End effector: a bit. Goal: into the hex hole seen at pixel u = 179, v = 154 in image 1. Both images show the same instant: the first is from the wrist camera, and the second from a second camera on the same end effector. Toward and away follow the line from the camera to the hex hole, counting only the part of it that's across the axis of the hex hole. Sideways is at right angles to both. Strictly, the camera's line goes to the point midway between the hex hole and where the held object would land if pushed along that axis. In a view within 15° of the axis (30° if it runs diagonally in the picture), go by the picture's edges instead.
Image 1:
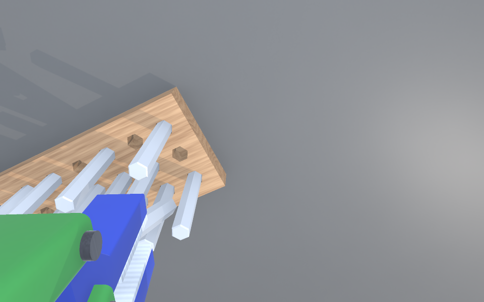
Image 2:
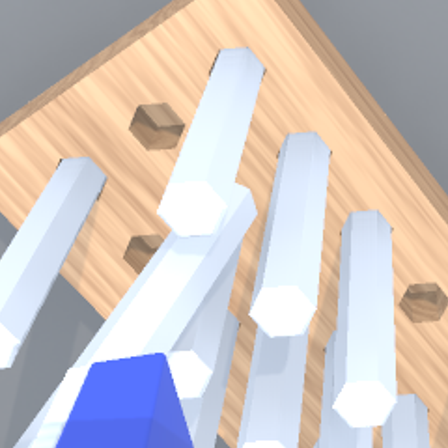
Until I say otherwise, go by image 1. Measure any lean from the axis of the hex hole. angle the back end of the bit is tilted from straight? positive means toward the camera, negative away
+15°
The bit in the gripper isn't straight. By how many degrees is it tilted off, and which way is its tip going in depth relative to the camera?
15°, tip away from the camera
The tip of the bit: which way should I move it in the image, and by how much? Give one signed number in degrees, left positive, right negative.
15°
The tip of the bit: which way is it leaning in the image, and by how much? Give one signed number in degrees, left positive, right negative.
-15°
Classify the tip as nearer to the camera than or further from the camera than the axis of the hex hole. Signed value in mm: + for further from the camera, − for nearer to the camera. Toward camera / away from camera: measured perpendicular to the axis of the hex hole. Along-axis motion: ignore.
+12.0
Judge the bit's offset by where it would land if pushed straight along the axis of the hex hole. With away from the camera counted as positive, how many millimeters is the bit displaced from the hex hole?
12.0 mm
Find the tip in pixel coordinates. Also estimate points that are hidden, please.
(168,205)
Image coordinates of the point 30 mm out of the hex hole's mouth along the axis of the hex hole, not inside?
(165,189)
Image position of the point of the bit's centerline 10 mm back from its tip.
(158,212)
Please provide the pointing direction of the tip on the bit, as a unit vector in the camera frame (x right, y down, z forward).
[0.13, -0.08, 0.99]
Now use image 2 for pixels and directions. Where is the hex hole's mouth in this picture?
(157,127)
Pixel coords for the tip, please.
(231,198)
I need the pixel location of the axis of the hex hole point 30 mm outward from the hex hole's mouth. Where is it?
(106,236)
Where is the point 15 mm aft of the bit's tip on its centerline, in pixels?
(172,285)
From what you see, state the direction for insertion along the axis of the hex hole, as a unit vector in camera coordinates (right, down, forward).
[-0.05, -0.42, 0.91]
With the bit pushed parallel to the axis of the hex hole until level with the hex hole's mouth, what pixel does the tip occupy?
(251,123)
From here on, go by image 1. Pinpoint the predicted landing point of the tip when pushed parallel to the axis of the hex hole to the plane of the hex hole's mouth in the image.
(178,178)
